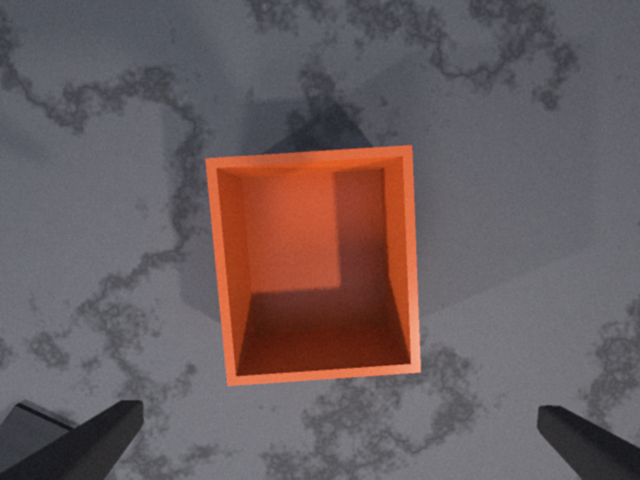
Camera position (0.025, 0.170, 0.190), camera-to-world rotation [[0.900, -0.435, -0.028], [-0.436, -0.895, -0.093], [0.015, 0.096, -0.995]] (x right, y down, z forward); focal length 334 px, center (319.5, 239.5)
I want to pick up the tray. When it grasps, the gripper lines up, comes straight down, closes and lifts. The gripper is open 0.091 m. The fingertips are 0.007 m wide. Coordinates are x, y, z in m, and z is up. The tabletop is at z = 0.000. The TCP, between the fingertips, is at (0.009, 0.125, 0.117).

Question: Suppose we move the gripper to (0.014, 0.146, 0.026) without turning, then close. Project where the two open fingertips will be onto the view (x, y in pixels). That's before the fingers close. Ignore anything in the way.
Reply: (226, 259) and (409, 262)

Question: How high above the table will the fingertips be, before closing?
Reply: 0.026 m

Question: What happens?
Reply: It's held firmly, and lifts cleanly.
